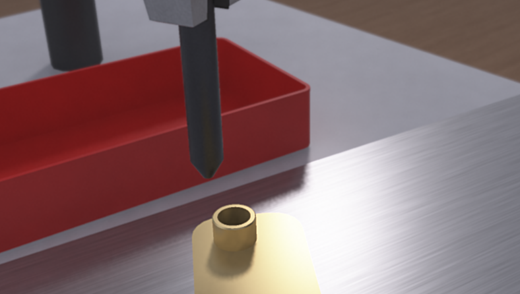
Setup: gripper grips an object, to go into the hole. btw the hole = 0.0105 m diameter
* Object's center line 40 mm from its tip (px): (199, 54)
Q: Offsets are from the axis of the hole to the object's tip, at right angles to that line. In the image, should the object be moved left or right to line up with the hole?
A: Right
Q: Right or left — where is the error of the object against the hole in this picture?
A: Left
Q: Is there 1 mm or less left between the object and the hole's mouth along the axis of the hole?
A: No
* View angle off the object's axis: 59°
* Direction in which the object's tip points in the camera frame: [0.02, 0.88, 0.48]
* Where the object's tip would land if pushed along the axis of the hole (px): (210, 209)
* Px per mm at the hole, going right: 3.2
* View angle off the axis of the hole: 56°
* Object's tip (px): (208, 176)
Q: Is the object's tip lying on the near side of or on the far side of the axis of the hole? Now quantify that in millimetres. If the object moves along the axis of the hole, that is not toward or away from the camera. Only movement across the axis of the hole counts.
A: Far side, 4.5 mm
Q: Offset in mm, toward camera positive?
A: -4.5 mm
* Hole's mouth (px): (234, 216)
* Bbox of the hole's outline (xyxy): [217, 206, 250, 225]
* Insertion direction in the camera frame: [0.02, 0.88, 0.48]
